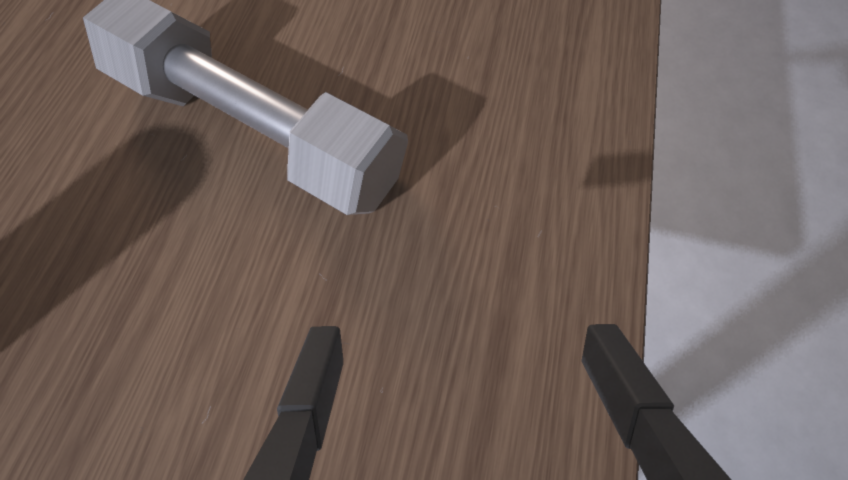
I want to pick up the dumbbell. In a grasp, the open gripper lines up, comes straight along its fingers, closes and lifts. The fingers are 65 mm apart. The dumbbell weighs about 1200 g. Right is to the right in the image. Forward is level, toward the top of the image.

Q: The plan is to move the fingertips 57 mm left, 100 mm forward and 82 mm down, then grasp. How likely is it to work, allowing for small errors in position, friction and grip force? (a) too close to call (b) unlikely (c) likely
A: b

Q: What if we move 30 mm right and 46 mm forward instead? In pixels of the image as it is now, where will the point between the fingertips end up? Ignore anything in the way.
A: (554, 191)

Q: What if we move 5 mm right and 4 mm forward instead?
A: (481, 328)
